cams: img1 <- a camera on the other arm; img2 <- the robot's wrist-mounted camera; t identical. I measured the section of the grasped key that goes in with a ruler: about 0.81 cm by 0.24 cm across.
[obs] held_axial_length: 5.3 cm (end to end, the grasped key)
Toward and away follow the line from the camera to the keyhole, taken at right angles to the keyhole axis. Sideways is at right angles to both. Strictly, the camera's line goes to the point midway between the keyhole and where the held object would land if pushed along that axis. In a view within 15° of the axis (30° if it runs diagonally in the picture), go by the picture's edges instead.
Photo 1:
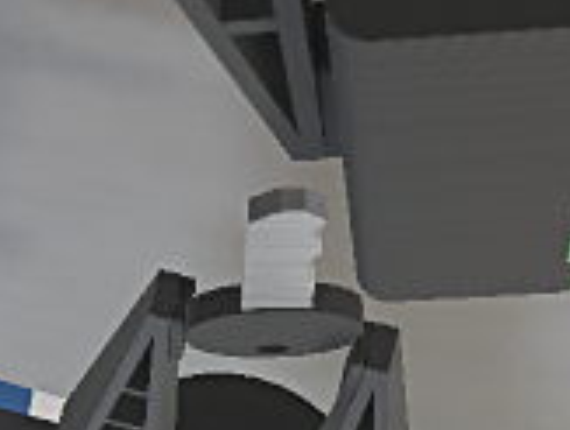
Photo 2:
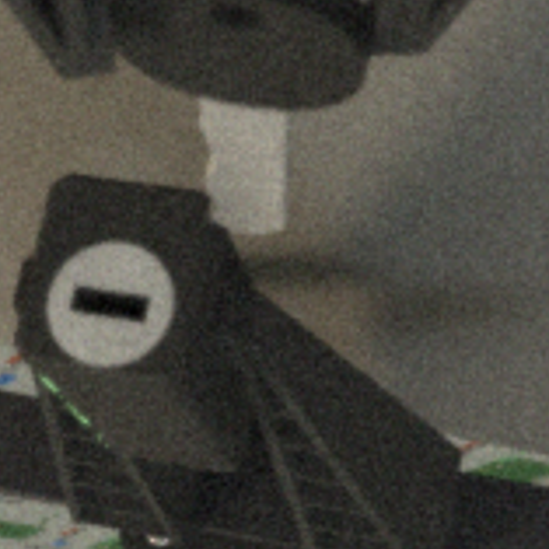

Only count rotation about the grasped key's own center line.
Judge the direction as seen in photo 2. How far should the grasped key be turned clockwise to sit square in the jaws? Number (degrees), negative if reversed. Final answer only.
-15

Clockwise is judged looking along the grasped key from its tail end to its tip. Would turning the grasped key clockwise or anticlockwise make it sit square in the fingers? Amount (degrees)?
15° anticlockwise

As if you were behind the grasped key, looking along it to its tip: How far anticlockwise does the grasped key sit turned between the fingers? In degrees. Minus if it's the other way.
-15

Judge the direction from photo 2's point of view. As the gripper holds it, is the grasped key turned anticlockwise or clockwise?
clockwise
